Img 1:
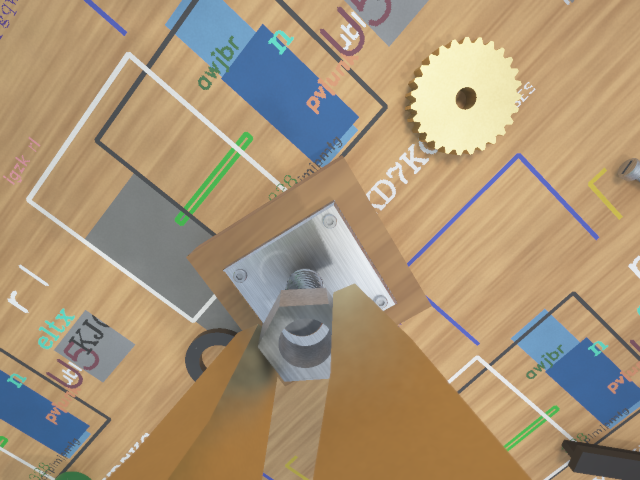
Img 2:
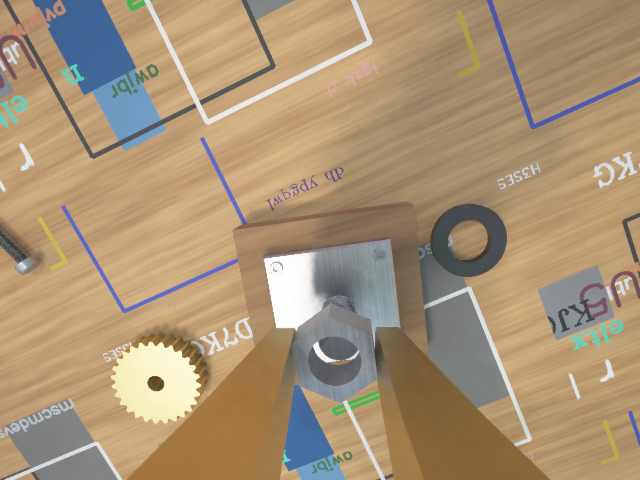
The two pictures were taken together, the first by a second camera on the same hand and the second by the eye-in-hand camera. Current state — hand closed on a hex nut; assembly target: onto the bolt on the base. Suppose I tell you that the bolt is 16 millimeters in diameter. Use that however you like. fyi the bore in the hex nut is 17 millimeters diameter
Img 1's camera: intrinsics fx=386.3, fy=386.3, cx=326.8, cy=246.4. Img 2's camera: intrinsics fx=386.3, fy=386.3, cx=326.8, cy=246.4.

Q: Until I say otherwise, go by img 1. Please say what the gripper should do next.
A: Tilt the hex nut's tail end 3° left, pivoting on its leading end. Shift the hex nut 1 mm left. Then slide it straight on.
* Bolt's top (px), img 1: (301, 317)
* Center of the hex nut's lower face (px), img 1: (305, 323)
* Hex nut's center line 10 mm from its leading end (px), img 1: (305, 338)
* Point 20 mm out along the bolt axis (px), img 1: (298, 348)
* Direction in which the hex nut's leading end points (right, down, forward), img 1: [-0.07, -0.26, 0.96]
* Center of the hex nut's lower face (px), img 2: (336, 342)
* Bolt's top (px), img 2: (339, 341)
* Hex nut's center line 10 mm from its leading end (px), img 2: (335, 356)
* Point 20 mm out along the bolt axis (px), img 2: (340, 369)
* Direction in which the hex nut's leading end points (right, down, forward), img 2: [0.08, -0.20, 0.98]
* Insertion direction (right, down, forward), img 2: [0.02, -0.20, 0.98]
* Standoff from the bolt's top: 3 mm
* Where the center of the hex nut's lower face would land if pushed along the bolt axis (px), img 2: (336, 338)
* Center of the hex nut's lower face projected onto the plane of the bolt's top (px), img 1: (305, 319)
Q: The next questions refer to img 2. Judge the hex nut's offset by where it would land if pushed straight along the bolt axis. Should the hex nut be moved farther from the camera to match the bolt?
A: Yes
